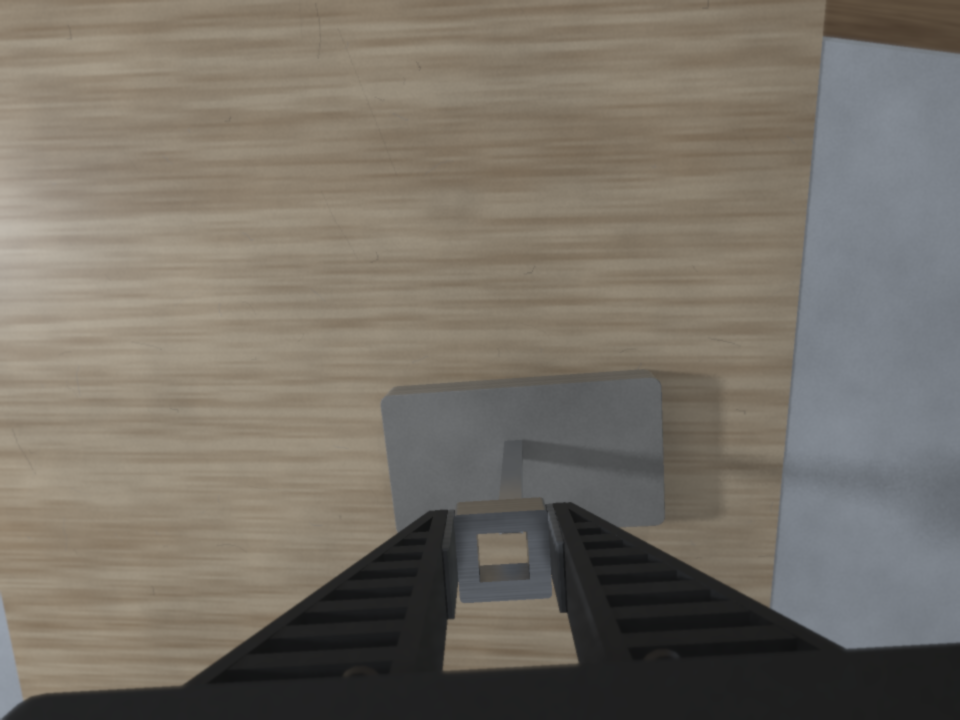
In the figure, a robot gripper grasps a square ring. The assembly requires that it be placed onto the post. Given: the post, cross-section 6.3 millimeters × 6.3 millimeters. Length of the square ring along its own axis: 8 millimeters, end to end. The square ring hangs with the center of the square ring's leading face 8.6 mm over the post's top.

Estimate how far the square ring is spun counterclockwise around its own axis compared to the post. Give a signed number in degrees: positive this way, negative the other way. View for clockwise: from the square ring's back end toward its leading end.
-1
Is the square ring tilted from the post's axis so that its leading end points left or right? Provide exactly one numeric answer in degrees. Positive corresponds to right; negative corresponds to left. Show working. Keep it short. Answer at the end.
Leading end at (502, 541)
10 mm back along its center line: (503, 560)
If it were straight, that would be at (500, 563)
The difference has a component of 2.5 px right
At about 4.32 px/mm, that's 2.5 / 4.32 = 0.6 mm
Its back end leans asin(0.6 / 10) = 3° that way, so its leading end points left
Answer: -3
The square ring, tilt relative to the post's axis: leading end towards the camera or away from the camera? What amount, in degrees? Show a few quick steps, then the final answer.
If it were straight, the square ring would be seen about 29° from end-on
It's seen about 25° from end-on
Its back end leans 29 - 25 = 4° towards the camera, so its leading end points away from the camera
Answer: Away, 4°
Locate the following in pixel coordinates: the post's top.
(510, 524)
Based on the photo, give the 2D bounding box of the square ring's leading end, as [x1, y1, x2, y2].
[455, 496, 548, 585]
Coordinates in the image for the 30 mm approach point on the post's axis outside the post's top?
(507, 592)
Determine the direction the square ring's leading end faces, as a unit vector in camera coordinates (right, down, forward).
[0.01, -0.12, 0.99]
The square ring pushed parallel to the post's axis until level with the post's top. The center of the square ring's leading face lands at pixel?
(503, 524)
